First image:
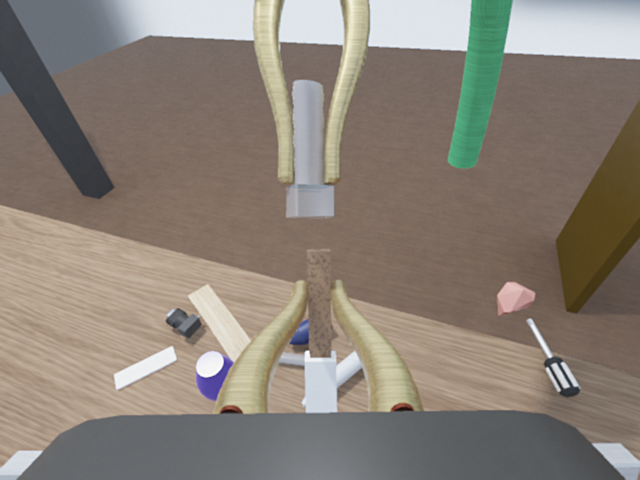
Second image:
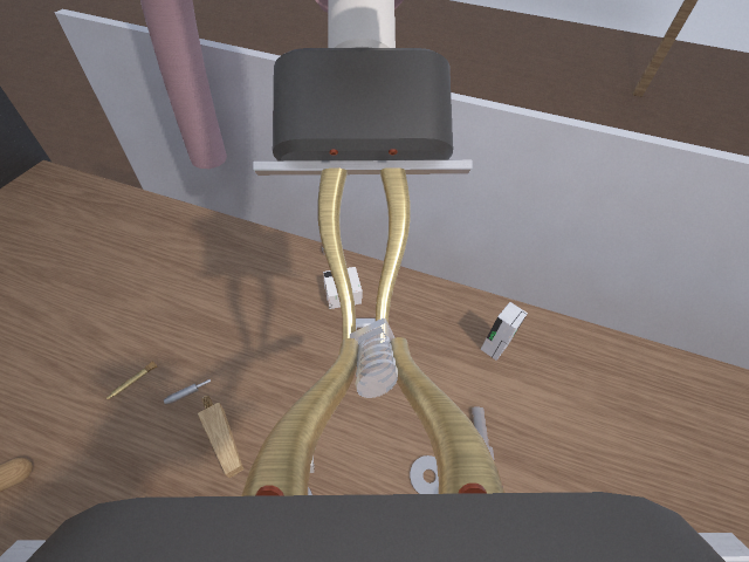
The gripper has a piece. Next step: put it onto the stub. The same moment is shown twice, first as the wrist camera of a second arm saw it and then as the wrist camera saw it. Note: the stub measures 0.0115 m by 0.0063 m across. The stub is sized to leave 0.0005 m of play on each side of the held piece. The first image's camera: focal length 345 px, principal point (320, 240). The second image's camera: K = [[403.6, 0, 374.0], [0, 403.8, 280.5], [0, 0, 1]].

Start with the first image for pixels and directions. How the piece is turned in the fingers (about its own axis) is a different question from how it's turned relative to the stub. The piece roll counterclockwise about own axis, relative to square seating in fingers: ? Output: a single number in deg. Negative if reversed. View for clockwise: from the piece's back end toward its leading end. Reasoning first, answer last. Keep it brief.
Across its leading end, its midline runs from (291, 217) to (328, 217)
Square in the fingers, that would run from (290, 217) to (330, 217)
So it's rolled about 25° counterclockwise
Final answer: 25

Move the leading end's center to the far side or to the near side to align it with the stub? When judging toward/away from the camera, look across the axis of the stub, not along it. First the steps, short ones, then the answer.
Leading end at (310, 217), stub at (318, 250)
Gap along the axis ≈ 16.6 mm
Pushed straight on, it lands at (311, 251)
Its miss has a component of 1.0 px to the near side
Scale that way ≈ 0.37 px/mm
Offset = 1.0 / 0.37 = 2.7 mm
Final answer: Far side

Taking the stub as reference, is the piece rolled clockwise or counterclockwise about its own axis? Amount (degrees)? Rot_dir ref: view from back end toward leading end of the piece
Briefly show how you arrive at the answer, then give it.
Across its leading end, its midline runs from (291, 217) to (328, 217)
Matched to the stub, that would run from (290, 217) to (330, 217)
So it's rolled about 25° counterclockwise
Final answer: Counterclockwise, 25°

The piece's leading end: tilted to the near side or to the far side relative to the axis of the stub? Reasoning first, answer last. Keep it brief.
If it were straight, the piece would be seen about 85° from end-on
It's seen about 93° from end-on
Its back end leans 93 - 85 = 8° to the far side, so its leading end points to the near side
Final answer: Near side

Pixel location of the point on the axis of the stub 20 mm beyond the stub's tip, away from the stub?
(318, 210)

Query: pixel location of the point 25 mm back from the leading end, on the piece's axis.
(309, 165)

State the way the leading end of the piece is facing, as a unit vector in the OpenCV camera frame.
[0.02, 1.00, 0.02]

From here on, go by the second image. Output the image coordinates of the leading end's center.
(373, 338)

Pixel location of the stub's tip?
(365, 340)

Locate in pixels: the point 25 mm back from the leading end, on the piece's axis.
(374, 352)

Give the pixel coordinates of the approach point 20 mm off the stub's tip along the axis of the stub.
(365, 345)

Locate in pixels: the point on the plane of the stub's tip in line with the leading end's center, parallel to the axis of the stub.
(372, 335)

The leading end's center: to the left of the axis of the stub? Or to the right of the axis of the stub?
Right
